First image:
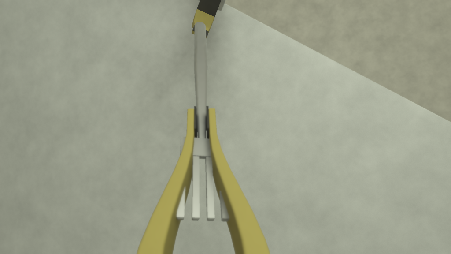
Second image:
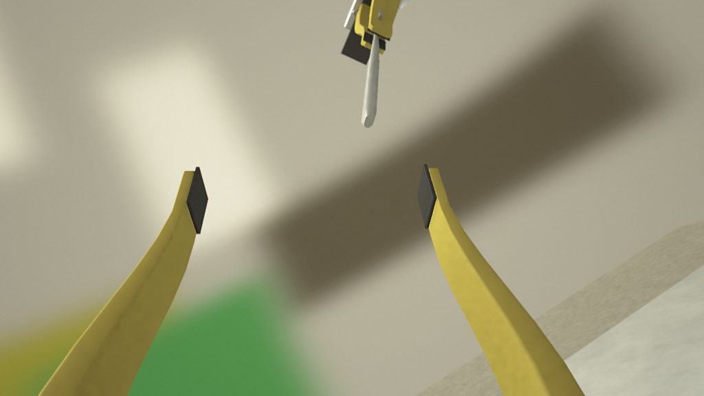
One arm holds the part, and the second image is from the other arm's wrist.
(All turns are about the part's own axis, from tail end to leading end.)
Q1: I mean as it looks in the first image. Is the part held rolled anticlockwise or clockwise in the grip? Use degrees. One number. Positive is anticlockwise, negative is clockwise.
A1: -9
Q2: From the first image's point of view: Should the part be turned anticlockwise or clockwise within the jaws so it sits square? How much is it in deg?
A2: 9° anticlockwise
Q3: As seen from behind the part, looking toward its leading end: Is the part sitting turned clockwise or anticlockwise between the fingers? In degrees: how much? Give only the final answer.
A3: 9° clockwise
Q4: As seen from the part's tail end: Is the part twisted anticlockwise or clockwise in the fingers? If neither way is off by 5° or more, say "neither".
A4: Clockwise
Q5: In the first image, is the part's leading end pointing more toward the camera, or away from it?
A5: Away
